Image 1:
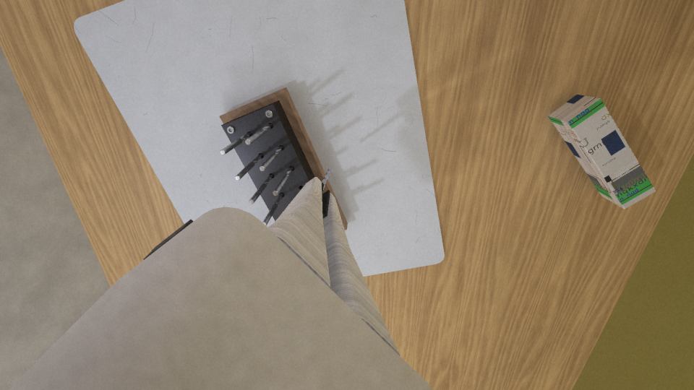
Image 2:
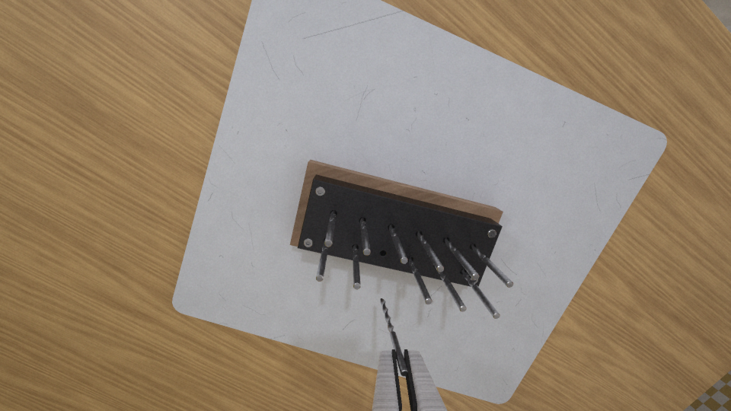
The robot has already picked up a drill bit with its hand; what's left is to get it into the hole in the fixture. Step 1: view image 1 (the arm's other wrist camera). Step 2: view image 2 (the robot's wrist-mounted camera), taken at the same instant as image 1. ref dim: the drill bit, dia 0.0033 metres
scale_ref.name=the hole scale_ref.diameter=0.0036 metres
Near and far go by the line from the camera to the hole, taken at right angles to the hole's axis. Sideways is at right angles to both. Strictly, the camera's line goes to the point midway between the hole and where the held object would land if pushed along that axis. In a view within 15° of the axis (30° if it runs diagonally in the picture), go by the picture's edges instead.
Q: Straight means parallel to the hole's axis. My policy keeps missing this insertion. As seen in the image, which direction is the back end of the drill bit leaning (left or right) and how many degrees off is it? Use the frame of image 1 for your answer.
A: Left, 4 degrees

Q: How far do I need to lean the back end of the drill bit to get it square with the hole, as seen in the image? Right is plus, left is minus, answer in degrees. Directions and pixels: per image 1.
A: 4°

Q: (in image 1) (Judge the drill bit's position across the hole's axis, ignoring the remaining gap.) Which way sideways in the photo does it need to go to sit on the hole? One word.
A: left

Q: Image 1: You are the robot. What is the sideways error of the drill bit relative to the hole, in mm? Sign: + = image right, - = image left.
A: +15.3 mm

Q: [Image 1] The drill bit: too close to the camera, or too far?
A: Too close

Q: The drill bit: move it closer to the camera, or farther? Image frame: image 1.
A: Farther
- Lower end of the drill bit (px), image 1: (331, 168)
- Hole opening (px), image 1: (301, 188)
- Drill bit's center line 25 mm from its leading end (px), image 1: (324, 180)
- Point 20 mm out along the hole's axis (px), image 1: (295, 199)
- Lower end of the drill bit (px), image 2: (382, 300)
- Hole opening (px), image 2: (383, 253)
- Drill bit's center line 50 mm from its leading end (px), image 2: (399, 357)
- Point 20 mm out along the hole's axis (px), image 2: (387, 269)
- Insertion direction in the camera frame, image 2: [-0.05, -0.26, 0.96]
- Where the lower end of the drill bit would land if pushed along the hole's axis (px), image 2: (382, 297)
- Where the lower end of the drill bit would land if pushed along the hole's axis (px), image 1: (331, 167)

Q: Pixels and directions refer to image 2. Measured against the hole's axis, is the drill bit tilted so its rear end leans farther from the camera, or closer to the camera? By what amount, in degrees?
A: Closer, 1°

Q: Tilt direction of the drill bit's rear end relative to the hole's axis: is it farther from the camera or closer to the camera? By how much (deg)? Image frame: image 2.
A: Closer, 1°
